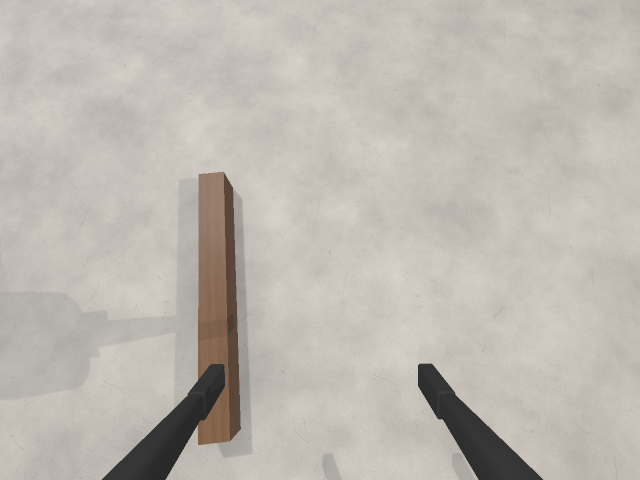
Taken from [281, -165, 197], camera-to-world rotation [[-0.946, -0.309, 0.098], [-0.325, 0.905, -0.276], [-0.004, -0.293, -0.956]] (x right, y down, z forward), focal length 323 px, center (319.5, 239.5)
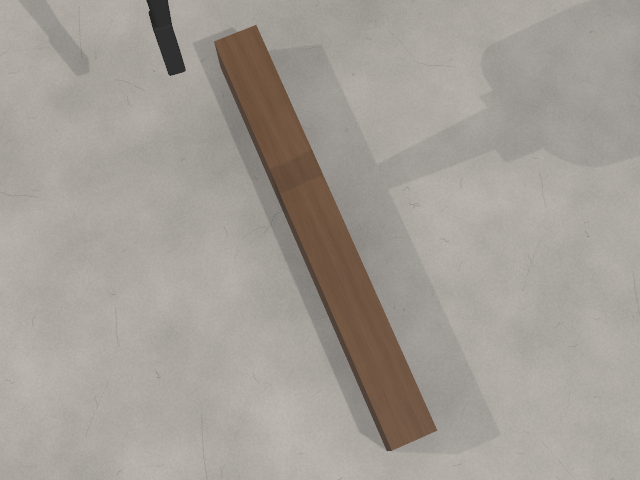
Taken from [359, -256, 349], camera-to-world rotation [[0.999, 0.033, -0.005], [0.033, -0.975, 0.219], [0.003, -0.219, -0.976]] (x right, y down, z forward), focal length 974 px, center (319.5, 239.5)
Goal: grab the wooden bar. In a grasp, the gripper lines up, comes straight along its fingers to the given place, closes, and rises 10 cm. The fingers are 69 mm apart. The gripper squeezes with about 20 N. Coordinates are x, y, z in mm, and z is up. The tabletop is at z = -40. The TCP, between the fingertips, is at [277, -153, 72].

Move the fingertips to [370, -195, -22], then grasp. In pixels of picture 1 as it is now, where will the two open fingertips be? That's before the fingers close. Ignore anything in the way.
[166, 253] and [264, 253]

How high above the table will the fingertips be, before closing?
18 mm

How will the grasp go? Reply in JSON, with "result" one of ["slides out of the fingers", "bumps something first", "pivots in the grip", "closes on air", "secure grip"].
{"result": "secure grip"}

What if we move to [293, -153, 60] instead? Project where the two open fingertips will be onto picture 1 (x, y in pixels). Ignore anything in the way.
[197, 357] and [369, 357]

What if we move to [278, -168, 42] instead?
[255, 334] and [405, 334]

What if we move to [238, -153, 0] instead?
[324, 385] and [448, 385]

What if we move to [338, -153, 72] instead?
[76, 318] and [258, 317]

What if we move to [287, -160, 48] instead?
[226, 345] and [383, 345]

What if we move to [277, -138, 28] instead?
[238, 398] and [383, 397]

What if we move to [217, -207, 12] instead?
[391, 302] and [513, 302]

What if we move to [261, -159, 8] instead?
[289, 362] and [415, 362]
